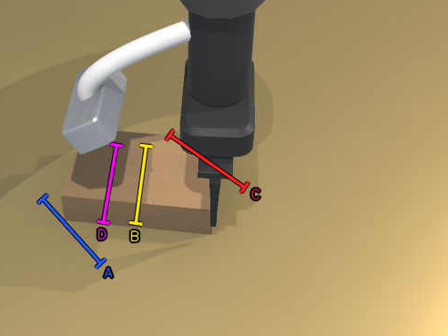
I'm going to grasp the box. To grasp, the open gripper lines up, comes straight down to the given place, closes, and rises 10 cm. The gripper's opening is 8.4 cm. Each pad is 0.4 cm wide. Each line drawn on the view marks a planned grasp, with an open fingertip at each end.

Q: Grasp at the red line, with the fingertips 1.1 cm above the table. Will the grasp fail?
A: Yes
